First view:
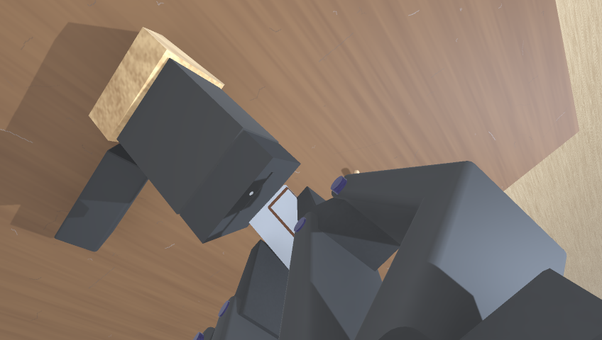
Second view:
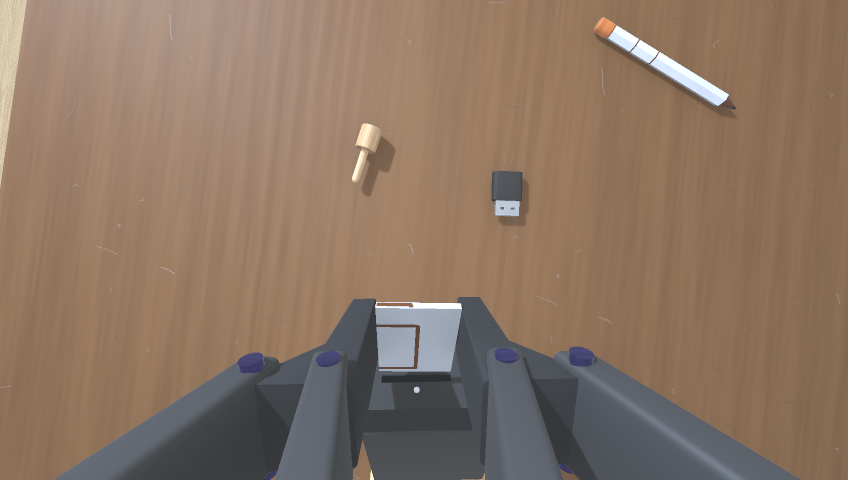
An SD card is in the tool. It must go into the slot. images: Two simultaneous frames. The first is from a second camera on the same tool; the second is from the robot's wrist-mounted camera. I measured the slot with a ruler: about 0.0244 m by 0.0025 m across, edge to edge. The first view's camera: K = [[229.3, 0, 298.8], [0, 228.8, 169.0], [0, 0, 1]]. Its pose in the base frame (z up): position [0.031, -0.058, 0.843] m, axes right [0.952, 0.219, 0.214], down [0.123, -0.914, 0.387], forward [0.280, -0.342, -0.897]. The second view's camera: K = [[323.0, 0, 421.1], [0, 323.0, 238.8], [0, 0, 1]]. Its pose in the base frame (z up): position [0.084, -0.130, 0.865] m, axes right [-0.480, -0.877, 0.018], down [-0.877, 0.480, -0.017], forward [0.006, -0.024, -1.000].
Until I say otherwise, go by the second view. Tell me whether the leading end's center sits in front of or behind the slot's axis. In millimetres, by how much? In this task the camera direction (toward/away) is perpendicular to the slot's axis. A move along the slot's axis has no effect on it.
In front, 0.8 mm
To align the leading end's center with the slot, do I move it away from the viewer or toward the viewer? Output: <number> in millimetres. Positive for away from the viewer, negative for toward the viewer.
0.8
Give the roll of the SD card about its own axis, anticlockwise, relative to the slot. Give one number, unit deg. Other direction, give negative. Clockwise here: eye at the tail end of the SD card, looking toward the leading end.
0
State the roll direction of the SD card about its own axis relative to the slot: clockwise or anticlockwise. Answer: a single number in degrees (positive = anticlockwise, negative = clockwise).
0
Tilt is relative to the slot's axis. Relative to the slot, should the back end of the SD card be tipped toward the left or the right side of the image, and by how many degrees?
Toward the left side, 3 degrees
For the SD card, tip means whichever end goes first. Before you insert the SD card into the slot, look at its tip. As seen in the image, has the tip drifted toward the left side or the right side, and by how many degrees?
The left side, 3 degrees
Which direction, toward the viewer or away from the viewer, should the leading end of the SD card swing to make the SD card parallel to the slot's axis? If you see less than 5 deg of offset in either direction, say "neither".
neither
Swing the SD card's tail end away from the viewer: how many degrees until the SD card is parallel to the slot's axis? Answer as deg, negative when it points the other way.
-1
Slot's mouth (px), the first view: [255, 192]
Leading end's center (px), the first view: [266, 203]
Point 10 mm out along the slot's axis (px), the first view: [270, 207]
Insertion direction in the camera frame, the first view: [-0.71, -0.66, 0.26]
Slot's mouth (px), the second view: [416, 377]
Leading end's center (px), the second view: [415, 368]
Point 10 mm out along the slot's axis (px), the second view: [416, 362]
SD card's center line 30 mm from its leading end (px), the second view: [418, 309]
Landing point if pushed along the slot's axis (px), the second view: [415, 380]
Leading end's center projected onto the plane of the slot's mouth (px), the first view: [255, 191]
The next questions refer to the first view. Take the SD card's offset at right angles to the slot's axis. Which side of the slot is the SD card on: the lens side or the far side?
the lens side
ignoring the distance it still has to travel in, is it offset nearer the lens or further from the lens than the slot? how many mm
nearer the lens, 0.9 mm
